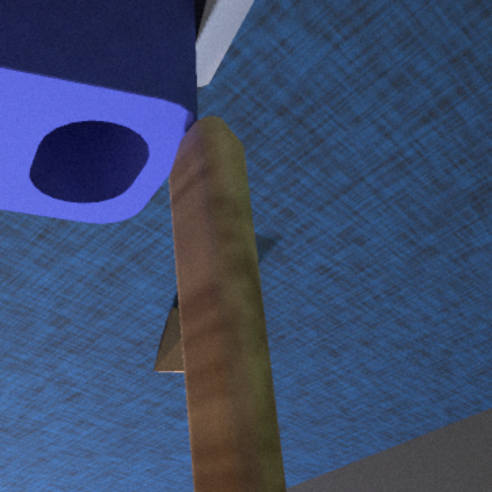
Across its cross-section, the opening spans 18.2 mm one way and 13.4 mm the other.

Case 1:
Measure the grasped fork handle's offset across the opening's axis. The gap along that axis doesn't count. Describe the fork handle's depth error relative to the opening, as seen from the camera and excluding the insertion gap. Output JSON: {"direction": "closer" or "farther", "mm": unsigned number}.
{"direction": "closer", "mm": 7.1}
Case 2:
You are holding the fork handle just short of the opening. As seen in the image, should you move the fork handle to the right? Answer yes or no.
No
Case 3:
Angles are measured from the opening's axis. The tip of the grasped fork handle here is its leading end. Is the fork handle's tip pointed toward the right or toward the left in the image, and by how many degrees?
Toward the left, 4°
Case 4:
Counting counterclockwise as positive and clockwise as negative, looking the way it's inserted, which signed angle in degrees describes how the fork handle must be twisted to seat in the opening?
3°
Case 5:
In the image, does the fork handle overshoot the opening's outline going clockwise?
Yes.
